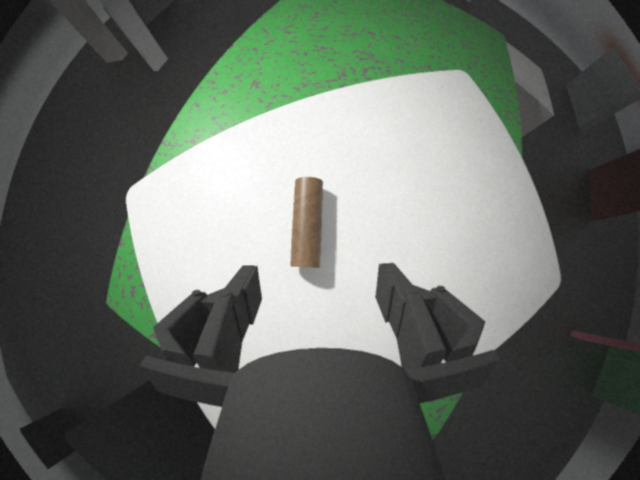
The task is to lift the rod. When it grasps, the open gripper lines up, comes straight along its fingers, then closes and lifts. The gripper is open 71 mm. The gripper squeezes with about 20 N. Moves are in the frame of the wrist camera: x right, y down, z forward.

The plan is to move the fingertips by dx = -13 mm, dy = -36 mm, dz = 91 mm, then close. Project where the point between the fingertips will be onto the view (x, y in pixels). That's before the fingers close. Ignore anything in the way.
(306, 229)

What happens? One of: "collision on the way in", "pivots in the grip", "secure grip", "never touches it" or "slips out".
slips out
